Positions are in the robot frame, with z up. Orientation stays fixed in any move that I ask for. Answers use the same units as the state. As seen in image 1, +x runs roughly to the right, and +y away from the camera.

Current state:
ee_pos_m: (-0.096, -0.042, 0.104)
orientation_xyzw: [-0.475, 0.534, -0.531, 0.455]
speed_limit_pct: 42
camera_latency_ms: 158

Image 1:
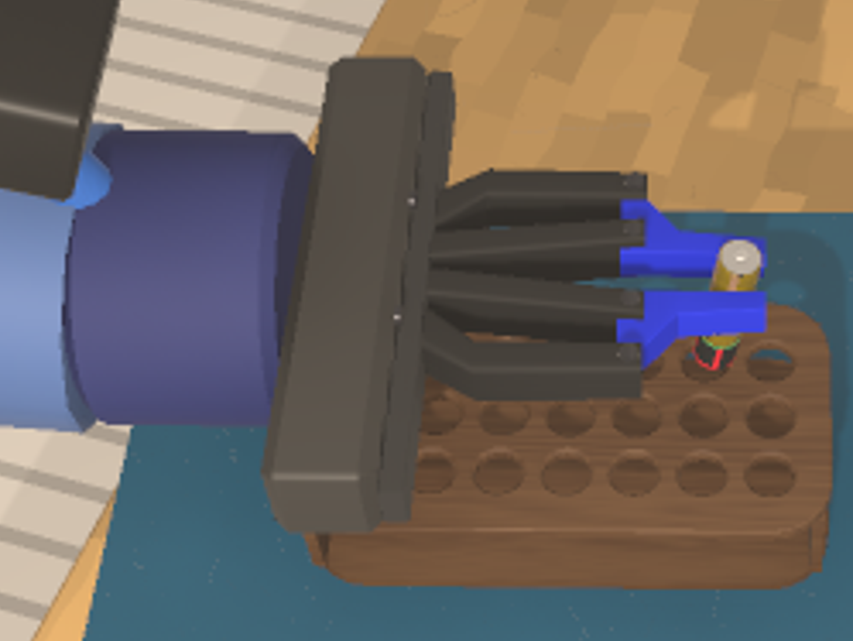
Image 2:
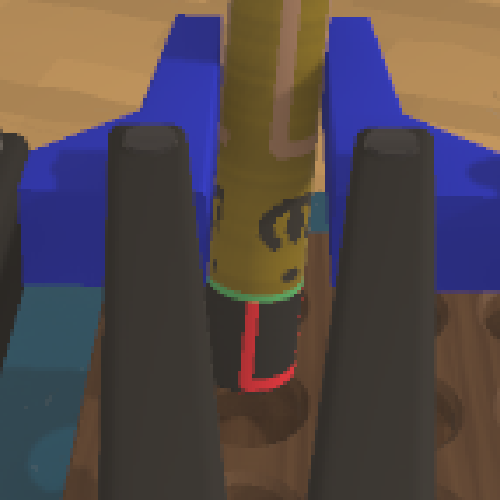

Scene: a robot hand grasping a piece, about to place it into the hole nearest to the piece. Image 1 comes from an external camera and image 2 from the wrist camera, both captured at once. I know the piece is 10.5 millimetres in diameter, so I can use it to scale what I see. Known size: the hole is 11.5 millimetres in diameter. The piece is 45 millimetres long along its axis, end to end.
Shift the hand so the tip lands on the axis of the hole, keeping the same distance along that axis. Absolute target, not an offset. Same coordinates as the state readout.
(-0.098, -0.042, 0.104)
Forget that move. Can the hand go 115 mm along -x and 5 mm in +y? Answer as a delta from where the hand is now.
(-0.115, 0.005, 0.000)
